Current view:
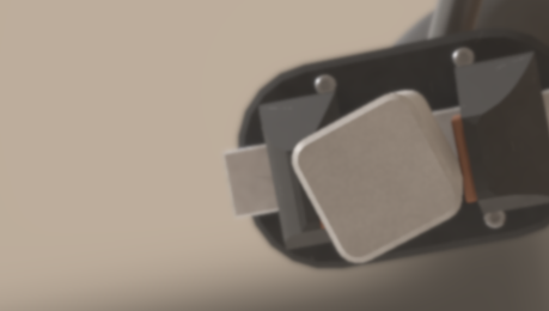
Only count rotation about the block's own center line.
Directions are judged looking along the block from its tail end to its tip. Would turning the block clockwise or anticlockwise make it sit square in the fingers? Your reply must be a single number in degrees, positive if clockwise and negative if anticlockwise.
-17.5

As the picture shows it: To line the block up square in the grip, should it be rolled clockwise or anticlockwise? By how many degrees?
Clockwise, 17.5°

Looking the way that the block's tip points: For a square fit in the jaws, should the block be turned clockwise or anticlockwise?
Anticlockwise

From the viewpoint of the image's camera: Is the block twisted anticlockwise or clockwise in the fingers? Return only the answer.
Anticlockwise
